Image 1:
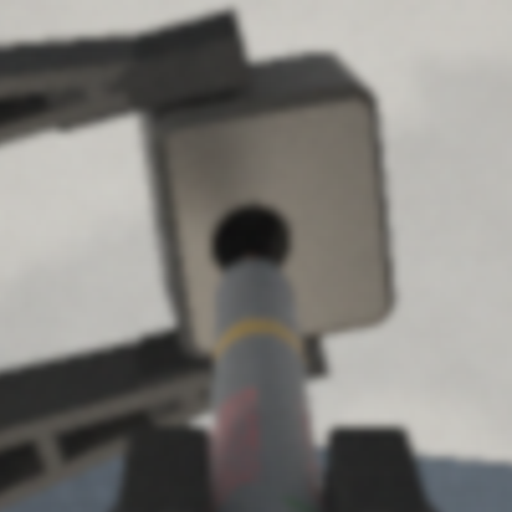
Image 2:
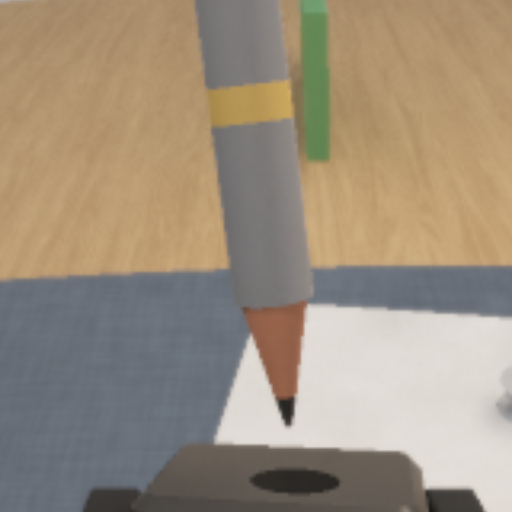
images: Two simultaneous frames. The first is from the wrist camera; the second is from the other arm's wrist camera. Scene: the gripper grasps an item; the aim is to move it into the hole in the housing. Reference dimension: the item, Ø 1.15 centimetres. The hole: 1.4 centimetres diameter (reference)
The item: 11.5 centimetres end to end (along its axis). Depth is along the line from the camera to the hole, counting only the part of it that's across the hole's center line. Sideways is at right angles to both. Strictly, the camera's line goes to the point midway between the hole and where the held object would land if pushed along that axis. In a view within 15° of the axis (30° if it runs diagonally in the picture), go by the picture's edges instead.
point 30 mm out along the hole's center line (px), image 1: (289, 318)
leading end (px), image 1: (252, 259)
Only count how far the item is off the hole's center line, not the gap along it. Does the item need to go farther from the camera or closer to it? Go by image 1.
Farther from the camera, by 1.5 mm.
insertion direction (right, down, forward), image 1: [-0.15, -0.43, 0.89]
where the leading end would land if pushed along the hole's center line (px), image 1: (241, 238)
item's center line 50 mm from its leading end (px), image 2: (248, 88)
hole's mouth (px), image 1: (251, 243)
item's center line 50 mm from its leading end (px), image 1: (259, 374)
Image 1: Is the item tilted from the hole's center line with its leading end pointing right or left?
right
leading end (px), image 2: (288, 425)
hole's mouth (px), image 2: (295, 480)
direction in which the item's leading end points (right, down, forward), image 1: [0.01, -0.35, 0.94]
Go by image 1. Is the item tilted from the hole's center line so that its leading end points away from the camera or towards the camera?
away
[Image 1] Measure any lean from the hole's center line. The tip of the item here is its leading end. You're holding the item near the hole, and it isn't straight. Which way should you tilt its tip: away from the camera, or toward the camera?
toward
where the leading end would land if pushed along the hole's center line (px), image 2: (287, 483)
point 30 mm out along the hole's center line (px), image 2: (299, 285)
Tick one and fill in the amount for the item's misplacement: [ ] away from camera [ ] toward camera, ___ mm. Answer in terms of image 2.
Toward camera, 1.4 mm
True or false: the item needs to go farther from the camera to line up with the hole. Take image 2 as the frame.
True
